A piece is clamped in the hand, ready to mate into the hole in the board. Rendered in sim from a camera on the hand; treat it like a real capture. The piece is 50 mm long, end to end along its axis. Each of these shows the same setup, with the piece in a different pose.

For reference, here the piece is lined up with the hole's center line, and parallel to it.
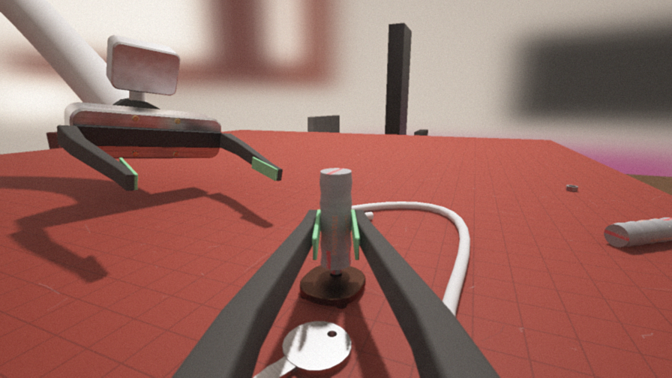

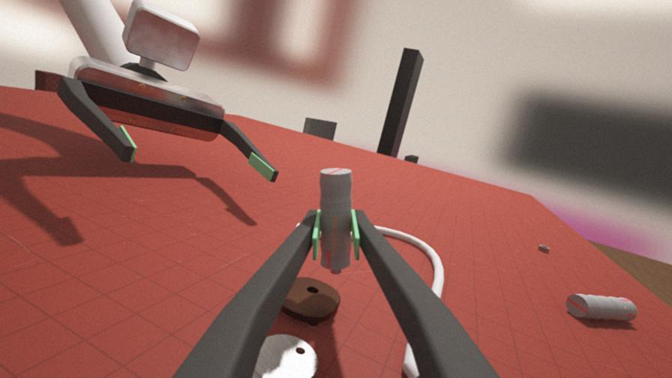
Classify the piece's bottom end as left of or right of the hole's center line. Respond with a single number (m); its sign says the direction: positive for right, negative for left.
0.0090
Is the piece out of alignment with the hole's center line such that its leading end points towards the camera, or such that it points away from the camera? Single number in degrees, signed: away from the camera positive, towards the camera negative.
2
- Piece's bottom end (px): (335,271)
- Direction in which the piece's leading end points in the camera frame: [0.00, 0.97, 0.25]

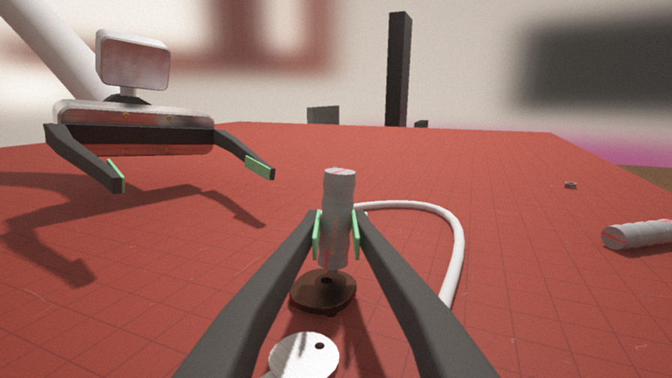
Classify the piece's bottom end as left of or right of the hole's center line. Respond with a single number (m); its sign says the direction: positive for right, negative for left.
0.0027
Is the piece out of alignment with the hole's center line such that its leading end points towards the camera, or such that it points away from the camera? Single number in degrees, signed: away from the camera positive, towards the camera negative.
-2
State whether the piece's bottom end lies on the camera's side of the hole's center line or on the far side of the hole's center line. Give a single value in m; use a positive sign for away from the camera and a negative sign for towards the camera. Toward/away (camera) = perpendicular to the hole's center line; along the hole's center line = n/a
0.0031
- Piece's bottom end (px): (332,271)
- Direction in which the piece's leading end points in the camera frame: [-0.08, 0.97, 0.24]

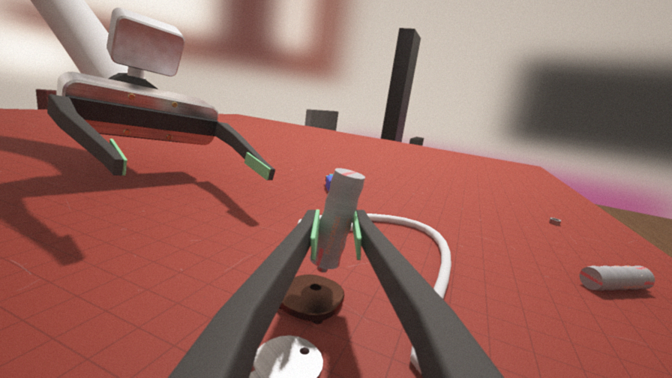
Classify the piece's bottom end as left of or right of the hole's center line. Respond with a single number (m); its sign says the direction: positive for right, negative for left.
0.0020
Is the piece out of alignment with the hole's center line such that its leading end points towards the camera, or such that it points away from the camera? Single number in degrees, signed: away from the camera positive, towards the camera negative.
0
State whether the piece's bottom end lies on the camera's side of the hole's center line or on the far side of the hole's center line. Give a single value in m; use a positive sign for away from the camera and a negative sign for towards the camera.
0.0020
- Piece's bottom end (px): (322,269)
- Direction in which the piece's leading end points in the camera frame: [-0.26, 0.93, 0.26]
